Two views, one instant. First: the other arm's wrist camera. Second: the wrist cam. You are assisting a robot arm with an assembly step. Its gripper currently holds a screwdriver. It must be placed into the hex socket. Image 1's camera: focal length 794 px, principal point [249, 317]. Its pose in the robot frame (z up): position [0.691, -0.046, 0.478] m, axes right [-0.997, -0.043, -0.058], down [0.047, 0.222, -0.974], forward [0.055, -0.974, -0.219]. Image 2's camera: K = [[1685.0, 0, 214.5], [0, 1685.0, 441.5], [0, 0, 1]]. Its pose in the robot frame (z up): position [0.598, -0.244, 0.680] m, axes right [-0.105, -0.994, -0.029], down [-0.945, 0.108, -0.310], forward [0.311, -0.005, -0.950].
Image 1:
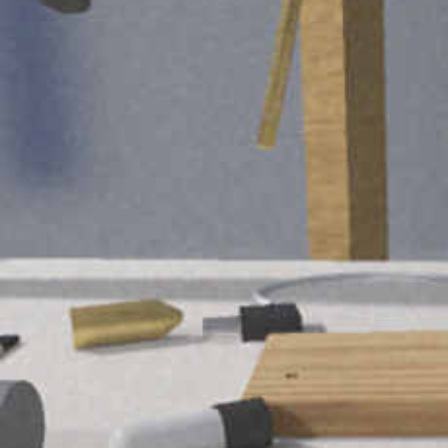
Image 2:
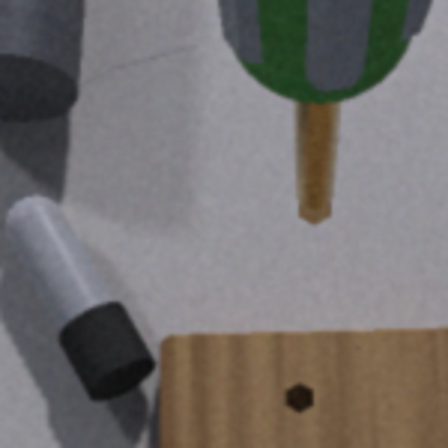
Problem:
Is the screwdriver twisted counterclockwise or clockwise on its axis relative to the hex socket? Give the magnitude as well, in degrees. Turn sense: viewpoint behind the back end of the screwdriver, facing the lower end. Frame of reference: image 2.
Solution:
clockwise, 1°
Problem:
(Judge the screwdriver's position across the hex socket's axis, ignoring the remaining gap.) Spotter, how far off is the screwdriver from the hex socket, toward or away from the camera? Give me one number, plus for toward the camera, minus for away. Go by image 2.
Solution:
-4.5 mm
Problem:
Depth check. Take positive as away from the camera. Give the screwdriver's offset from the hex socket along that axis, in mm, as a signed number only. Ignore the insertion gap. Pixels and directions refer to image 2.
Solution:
+4.5
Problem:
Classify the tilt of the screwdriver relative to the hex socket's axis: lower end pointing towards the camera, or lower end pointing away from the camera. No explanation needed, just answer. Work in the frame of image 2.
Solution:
away
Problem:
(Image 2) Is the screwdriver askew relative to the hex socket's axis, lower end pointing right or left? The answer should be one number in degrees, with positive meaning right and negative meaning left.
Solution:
0
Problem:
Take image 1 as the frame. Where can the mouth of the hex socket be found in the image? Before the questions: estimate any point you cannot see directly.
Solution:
[292, 375]
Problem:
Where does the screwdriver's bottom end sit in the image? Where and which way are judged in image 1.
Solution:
[265, 147]
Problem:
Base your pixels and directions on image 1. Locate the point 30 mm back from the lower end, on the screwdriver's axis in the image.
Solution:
[286, 30]
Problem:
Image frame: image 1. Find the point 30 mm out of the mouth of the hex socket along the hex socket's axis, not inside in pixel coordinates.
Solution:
[287, 270]
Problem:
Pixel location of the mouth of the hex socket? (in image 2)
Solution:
[299, 397]
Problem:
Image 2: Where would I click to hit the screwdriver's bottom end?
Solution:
[314, 208]
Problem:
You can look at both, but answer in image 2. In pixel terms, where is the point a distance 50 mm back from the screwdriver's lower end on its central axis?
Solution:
[317, 106]
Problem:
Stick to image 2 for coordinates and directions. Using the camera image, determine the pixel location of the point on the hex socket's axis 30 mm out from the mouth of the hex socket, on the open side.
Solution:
[303, 331]
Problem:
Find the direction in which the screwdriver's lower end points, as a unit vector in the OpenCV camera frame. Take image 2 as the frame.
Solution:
[0.05, 0.07, 1.00]
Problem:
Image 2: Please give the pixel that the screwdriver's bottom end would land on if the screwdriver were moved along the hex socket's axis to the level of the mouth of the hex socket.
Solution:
[304, 373]
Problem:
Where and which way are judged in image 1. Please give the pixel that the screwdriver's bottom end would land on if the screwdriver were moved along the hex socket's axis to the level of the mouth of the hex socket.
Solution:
[277, 374]
